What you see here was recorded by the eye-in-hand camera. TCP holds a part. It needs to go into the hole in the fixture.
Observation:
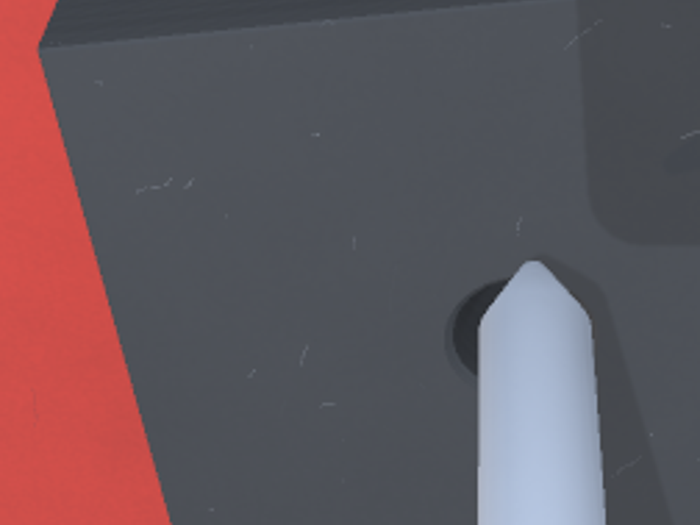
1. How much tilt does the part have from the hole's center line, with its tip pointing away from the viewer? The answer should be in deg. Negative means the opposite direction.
-2.8

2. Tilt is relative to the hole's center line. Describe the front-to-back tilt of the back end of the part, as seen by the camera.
Leaning away from the camera

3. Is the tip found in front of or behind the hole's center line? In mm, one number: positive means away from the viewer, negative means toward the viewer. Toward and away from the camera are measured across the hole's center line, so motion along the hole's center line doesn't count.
-12.6

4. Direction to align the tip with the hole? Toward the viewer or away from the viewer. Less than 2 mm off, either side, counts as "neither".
Away

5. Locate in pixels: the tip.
(533, 271)

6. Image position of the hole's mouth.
(521, 340)

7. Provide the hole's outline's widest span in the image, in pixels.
137 px

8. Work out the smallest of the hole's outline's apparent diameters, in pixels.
110 px

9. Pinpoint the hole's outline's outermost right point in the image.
(590, 337)

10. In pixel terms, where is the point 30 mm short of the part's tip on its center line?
(541, 504)

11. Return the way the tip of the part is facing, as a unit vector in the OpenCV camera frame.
[-0.05, -0.59, 0.81]

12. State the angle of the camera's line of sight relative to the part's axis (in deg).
37.3°

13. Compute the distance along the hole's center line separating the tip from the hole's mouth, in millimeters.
6.7 mm

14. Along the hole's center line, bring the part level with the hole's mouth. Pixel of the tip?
(531, 231)
